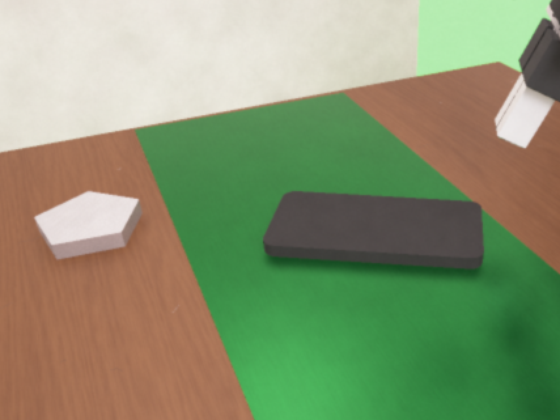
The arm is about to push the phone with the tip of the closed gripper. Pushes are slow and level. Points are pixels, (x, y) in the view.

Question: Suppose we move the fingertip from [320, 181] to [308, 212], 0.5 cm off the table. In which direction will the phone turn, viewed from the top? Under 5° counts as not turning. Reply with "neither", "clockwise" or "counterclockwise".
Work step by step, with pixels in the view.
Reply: In the view, it goes mostly down.
The center of mass is at [377, 227].
The push's line passes left of the center of mass.
Pushing down, left of the center of mass, turns it counterclockwise.
Answer: counterclockwise
